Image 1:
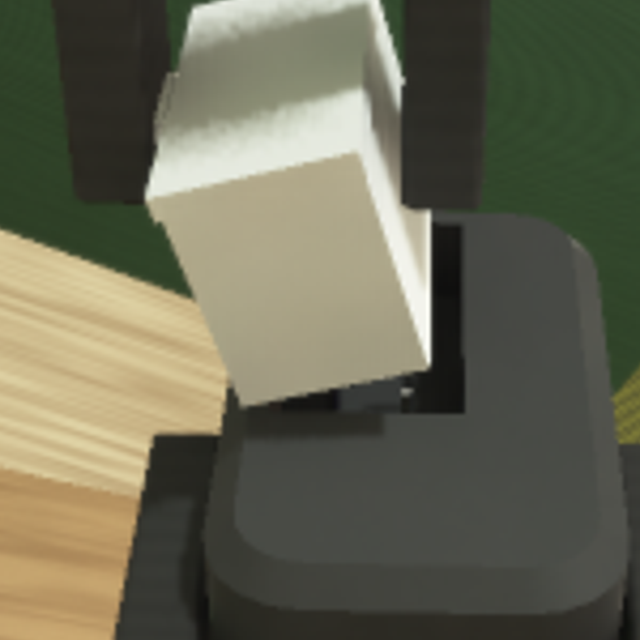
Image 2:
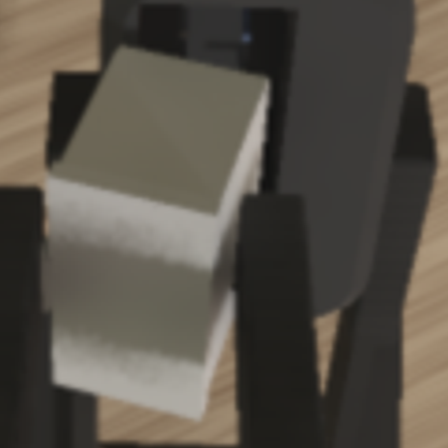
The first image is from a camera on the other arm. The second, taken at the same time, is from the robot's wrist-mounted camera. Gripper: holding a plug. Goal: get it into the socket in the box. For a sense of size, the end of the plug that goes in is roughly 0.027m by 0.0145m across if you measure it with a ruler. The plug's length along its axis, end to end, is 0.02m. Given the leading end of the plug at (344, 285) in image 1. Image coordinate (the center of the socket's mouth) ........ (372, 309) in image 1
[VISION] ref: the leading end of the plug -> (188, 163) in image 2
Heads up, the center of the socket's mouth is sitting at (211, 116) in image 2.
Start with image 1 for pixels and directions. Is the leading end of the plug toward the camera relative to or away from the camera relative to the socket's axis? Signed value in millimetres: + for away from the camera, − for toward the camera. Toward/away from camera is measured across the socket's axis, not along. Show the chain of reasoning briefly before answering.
Image 1: leading end at (344, 285), socket at (372, 309)
Image 2: leading end at (188, 163), socket at (211, 116)
Let g be the gap along the axis, d the offset away from image 1's camera, and s the offset to the right in image 1
s ≈ -2.3 mm
In image 1 it looks 1.9 mm out along the axis: 0.82 g + 0.57 d + 0.01 s = 1.9
In image 2 it looks 4.7 mm out along the axis: 0.66 g - 0.75 d + 0.02 s = 4.7
Solving: g = 4.2 mm, d = -2.6 mm
Final answer: -2.6
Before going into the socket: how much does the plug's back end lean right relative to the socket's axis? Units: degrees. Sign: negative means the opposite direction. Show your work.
Leading end at (344, 285)
10 mm back along its center line: (306, 181)
If it were straight, that would be at (342, 176)
The difference has a component of 36.0 px left
At about 13.1 px/mm, that's 36.0 / 13.1 = 2.7 mm
Its back end leans asin(2.7 / 10) = 16° that way, so its leading end points right
Final answer: -16
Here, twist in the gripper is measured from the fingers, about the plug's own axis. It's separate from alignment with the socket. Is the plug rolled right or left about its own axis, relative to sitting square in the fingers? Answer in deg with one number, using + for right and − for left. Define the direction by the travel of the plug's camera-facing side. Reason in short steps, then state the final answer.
Across its leading end, its midline runs from (258, 304) to (431, 266)
Square in the fingers, that would run from (258, 304) to (431, 267)
So it's rolled about 0°
Final answer: 0
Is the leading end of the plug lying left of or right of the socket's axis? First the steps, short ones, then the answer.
Leading end at (344, 285), socket at (372, 309)
Gap along the axis ≈ 4.2 mm
Pushed straight in, it lands at (344, 328)
Its miss has a component of 27.7 px left
Scale that way ≈ 12.17 px/mm
Offset = 27.7 / 12.17 = 2.3 mm
Final answer: Left
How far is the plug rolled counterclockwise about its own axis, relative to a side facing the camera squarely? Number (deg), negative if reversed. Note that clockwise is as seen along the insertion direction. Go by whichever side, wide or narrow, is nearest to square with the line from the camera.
-14
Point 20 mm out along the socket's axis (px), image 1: (372, 91)
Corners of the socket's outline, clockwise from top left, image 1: (293, 219), (462, 223), (464, 414), (267, 410)
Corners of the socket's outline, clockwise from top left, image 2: (139, 3), (299, 8), (274, 215), (133, 211)
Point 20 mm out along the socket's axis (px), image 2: (213, 261)
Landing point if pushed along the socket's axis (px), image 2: (188, 135)
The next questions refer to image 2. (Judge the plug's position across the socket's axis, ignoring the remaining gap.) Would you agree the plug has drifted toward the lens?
No
